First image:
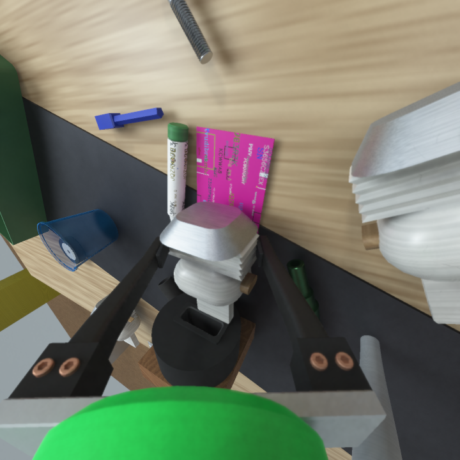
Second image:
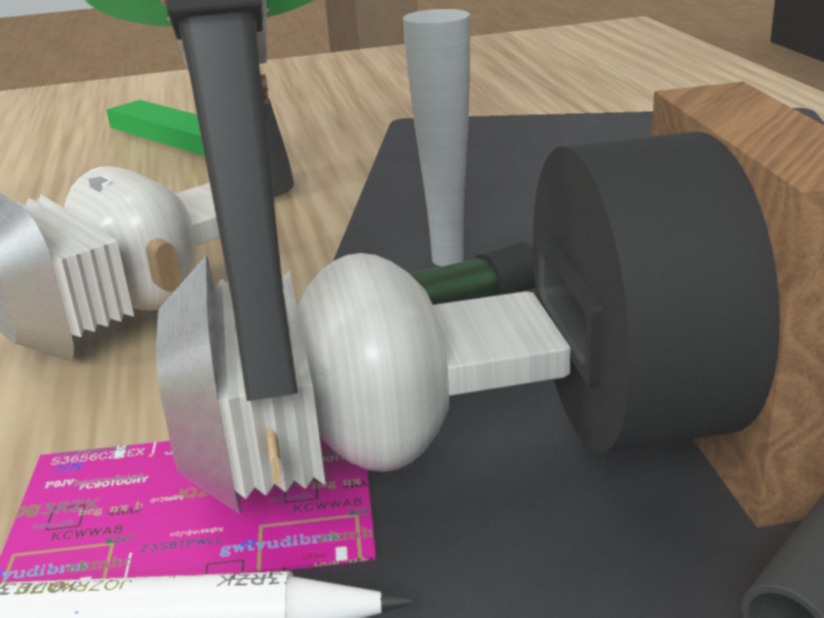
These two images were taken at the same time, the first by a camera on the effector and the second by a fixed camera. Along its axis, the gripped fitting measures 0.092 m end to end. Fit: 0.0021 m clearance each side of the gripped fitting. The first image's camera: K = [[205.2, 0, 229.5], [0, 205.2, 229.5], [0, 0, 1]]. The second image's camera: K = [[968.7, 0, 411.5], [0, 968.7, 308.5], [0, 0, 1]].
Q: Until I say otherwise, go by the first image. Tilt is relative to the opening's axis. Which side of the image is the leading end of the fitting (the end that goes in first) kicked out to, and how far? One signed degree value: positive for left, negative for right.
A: -2°
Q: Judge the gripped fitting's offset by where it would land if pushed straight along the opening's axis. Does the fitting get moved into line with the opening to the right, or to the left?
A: left
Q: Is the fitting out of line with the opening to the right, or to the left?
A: right
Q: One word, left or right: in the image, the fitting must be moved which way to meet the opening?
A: left
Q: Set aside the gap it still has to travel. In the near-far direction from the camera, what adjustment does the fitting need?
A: Move it nearer the camera.
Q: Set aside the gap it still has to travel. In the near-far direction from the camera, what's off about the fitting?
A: It's too far from the camera.
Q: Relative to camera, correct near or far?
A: Near
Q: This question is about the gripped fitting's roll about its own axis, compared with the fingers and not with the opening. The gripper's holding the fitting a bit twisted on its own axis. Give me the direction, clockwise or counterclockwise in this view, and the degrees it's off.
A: Clockwise, 29°
